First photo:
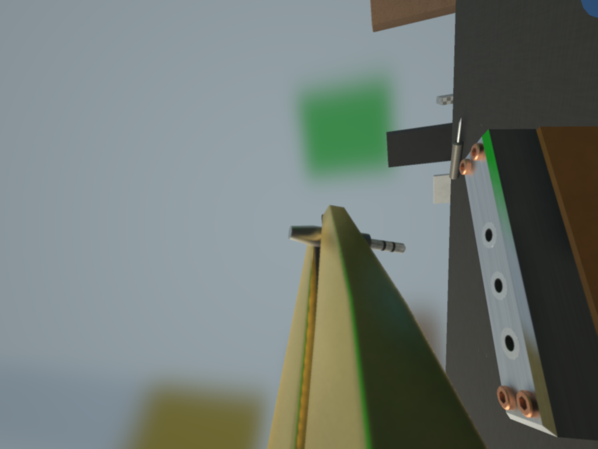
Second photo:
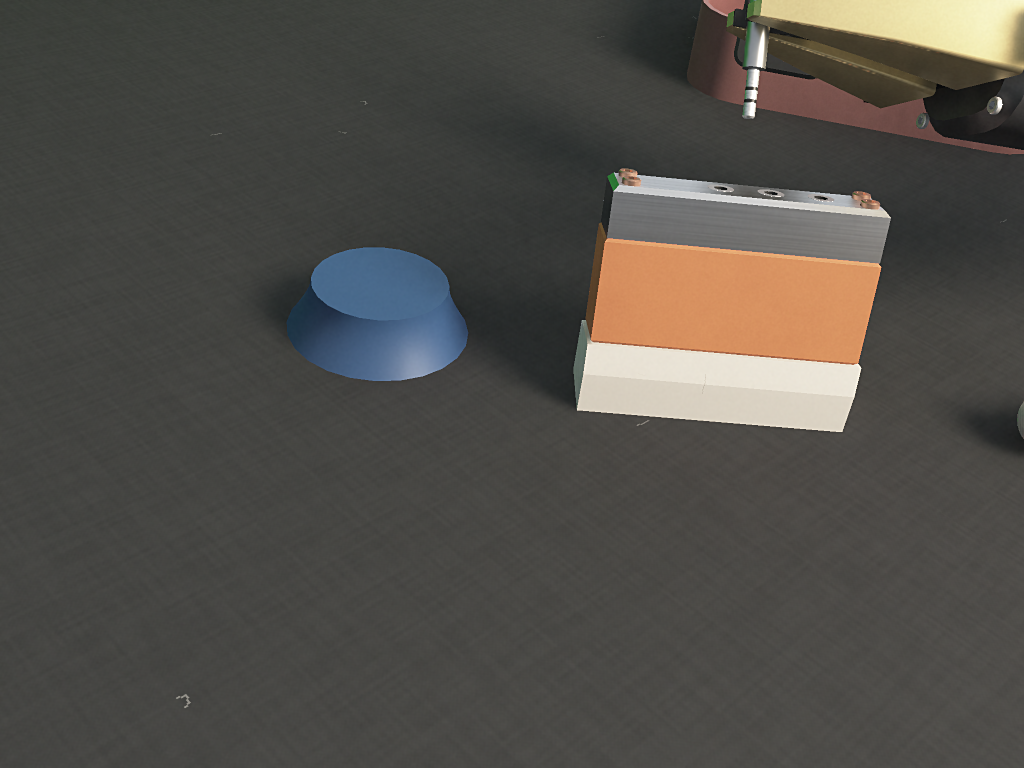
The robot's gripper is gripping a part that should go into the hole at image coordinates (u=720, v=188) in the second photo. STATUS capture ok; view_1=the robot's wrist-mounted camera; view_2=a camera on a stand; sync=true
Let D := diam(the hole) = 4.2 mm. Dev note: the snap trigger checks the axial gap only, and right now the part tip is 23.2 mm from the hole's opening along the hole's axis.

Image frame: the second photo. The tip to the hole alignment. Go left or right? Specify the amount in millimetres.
4.2 mm left
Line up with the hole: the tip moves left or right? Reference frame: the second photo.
left
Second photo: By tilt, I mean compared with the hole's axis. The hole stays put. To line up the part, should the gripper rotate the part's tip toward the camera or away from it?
Rotate the tip 20° away from the camera.
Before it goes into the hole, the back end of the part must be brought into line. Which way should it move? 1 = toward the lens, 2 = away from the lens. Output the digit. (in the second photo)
1
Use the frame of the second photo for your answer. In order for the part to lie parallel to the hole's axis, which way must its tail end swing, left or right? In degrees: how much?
4 degrees right
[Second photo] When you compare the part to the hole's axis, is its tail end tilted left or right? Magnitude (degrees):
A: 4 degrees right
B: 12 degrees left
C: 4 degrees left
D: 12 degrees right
C
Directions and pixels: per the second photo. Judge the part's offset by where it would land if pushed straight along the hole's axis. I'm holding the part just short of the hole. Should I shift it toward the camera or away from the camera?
I should shift it away from the camera.
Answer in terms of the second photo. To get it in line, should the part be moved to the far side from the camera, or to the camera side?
To the far side from the camera, 9.3 mm.
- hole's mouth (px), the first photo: (488, 235)
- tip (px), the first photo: (403, 248)
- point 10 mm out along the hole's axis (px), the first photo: (454, 234)
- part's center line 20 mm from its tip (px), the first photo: (349, 240)
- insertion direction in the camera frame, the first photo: [1.00, 0.02, -0.09]
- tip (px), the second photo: (748, 118)
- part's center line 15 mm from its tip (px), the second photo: (754, 65)
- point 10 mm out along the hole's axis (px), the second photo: (726, 155)
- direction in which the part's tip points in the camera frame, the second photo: [-0.10, 0.99, 0.05]
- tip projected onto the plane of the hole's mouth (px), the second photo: (733, 197)
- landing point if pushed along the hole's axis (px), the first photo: (474, 250)
